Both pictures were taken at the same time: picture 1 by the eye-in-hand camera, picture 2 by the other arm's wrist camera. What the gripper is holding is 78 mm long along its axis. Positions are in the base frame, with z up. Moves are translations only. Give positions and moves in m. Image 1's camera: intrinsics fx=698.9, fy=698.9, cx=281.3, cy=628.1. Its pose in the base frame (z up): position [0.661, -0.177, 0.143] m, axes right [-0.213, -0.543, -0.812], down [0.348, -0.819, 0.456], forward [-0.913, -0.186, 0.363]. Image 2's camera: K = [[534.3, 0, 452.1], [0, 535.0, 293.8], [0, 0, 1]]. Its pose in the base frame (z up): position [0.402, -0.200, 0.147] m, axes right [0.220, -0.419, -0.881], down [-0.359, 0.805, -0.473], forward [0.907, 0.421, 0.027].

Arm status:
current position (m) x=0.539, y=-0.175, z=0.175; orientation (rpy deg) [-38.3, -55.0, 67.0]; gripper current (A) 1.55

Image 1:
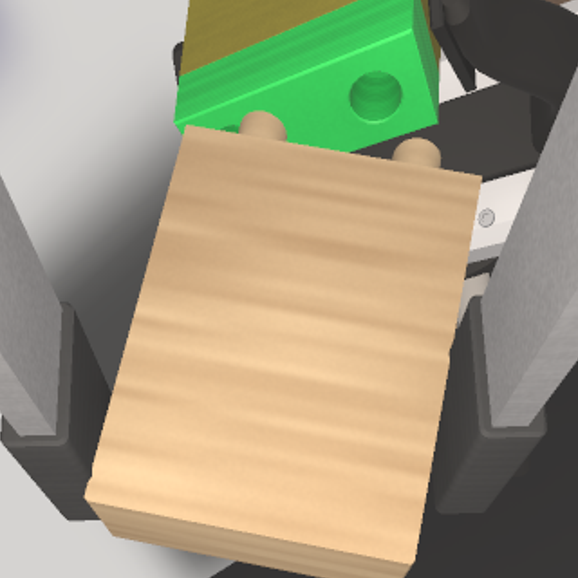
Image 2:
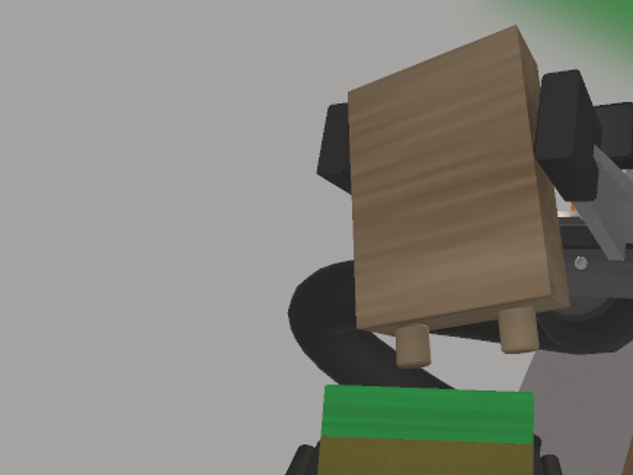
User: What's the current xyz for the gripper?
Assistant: x=0.539, y=-0.175, z=0.175
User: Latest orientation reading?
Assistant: [-38.3, -55.0, 67.0]
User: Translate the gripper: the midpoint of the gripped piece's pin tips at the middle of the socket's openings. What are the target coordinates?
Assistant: x=0.533, y=-0.167, z=0.179
